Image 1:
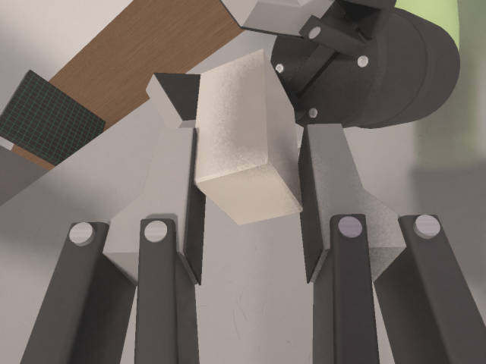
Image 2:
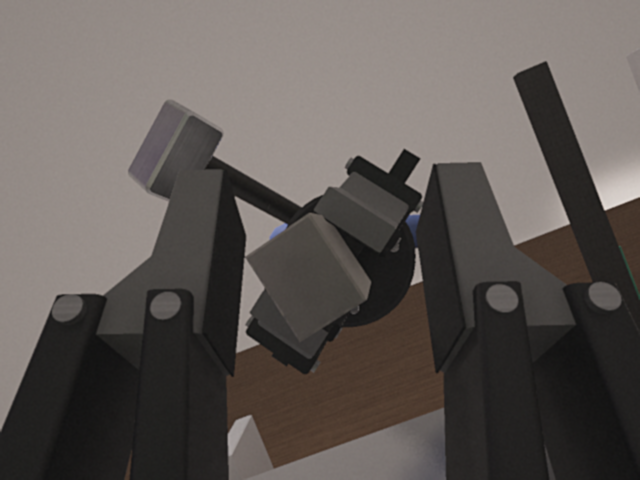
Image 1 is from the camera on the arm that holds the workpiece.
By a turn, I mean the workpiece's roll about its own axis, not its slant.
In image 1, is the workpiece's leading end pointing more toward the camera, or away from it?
away

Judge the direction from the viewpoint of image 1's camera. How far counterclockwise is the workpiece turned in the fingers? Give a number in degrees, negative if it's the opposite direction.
+24
